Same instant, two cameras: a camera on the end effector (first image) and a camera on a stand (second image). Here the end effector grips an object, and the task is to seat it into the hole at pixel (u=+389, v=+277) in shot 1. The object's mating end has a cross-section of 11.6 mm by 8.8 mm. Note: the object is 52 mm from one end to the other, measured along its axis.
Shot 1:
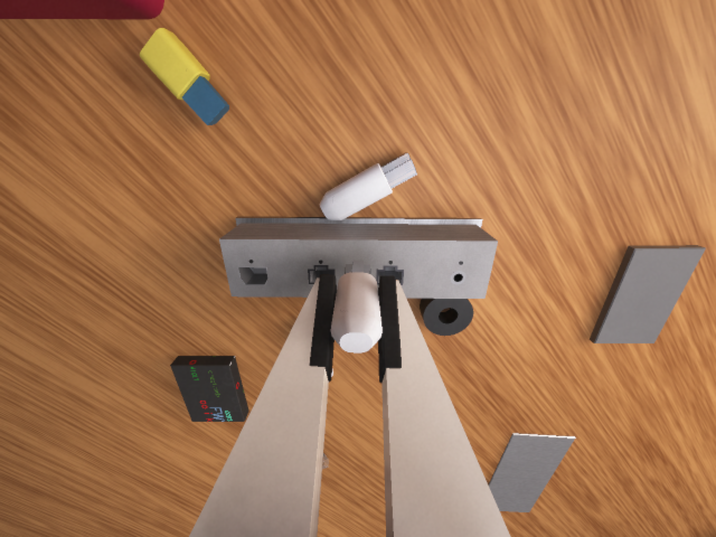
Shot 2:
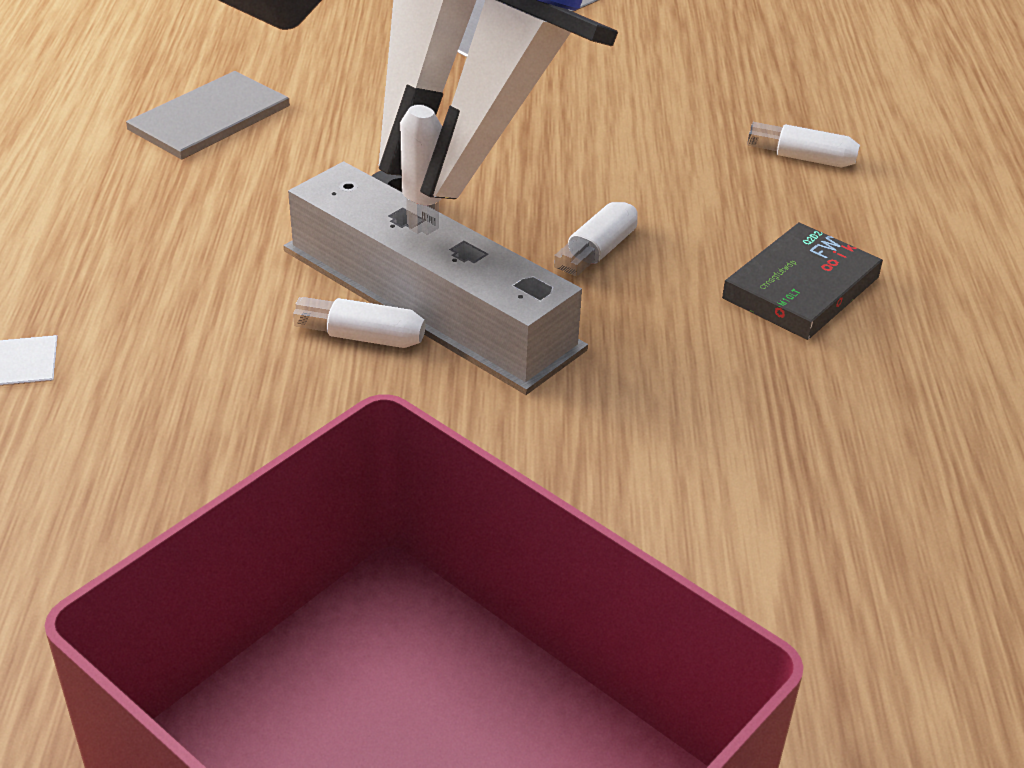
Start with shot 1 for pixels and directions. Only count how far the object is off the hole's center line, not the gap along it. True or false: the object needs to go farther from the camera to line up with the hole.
True
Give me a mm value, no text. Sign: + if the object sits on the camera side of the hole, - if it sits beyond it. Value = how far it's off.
9.1
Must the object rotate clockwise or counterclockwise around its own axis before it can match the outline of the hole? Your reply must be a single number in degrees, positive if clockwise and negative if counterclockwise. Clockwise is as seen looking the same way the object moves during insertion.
-1.0
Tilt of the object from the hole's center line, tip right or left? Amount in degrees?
0.0°
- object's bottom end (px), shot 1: x=357, y=270
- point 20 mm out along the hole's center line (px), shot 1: x=394, y=297
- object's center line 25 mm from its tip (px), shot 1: x=357, y=297
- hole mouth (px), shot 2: x=406, y=218
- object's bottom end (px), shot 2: x=422, y=226
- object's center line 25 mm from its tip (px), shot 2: x=422, y=173
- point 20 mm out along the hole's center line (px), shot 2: x=405, y=177
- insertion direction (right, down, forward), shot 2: [-0.03, 0.76, 0.65]
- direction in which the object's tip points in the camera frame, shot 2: [-0.03, 0.76, 0.65]
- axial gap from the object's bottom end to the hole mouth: 7.2 mm
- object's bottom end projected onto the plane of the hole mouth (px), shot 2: x=423, y=241
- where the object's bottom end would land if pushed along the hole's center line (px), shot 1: x=358, y=264
